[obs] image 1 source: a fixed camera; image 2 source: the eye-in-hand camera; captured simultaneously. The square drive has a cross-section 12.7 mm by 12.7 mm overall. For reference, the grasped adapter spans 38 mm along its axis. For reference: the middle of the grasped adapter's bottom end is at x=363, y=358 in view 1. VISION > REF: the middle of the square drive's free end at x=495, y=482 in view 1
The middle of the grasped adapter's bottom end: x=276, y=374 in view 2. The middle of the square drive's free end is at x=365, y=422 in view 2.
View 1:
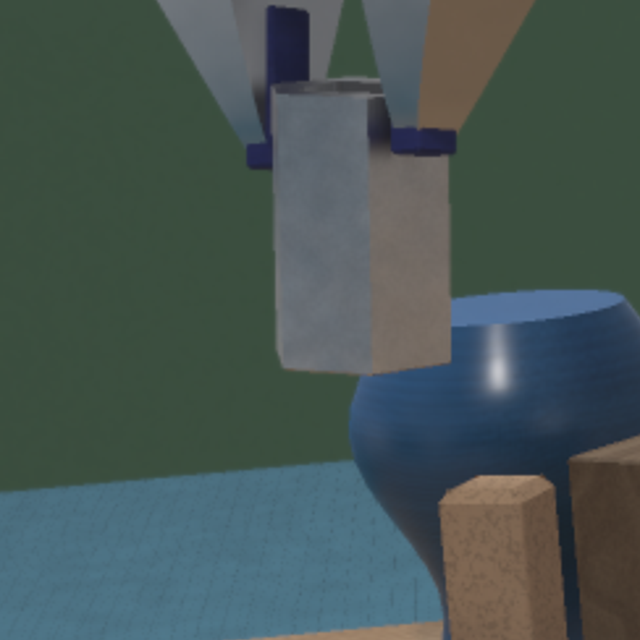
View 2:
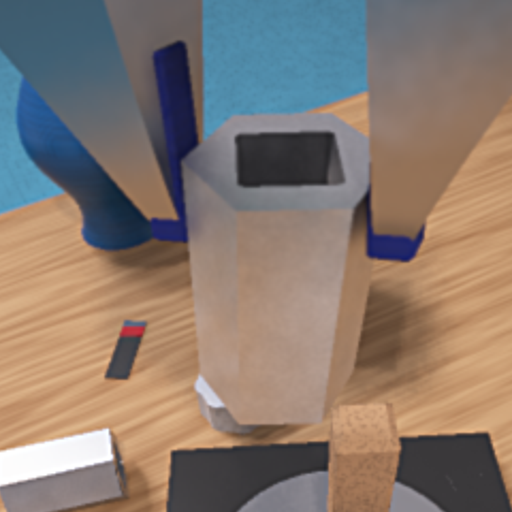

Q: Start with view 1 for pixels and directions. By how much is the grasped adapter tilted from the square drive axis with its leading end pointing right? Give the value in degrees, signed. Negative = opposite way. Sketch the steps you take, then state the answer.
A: Leading end at x=363, y=358
30 mm back along its center line: x=359, y=146
If it were straight, that would be at x=343, y=146
The difference has a component of 15.8 px right
At about 7.26 px/mm, that's 15.8 / 7.26 = 2.2 mm
Its rear end leans asin(2.2 / 30) = 4° that way, so its leading end points left
Answer: -4
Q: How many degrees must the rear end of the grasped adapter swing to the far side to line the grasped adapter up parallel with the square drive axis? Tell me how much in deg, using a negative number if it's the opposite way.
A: 3
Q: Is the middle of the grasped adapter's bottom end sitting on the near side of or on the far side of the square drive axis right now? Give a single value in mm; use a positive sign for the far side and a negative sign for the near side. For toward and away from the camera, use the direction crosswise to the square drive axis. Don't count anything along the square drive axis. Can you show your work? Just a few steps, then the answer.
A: View 1: leading end at x=363, y=358, square drive at x=495, y=482
View 2: leading end at x=276, y=374, square drive at x=365, y=422
Let g be the gap along the axis, d the offset away from view 1's camera, and s the offset to the right in view 1
s ≈ -16.8 mm
In view 1 it looks 19.0 mm out along the axis: 0.98 g + 0.18 d = 19.0
In view 2 it looks -16.0 mm across the axis (right is positive): -0.6 d + 0.8 s = -16.0
Solving: g = 18.6 mm, d = 4.3 mm
Answer: 4.3
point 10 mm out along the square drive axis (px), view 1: x=489, y=412
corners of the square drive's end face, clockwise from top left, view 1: x=445, y=490, x=477, y=475, x=545, y=474, x=514, y=489
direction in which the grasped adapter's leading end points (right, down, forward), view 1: [0.00, 0.99, 0.16]
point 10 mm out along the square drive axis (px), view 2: x=368, y=387
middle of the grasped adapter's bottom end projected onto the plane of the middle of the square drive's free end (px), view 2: x=280, y=441
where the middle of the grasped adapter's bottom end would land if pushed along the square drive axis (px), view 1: x=375, y=488
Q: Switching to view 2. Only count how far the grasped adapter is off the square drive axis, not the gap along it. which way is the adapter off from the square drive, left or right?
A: left
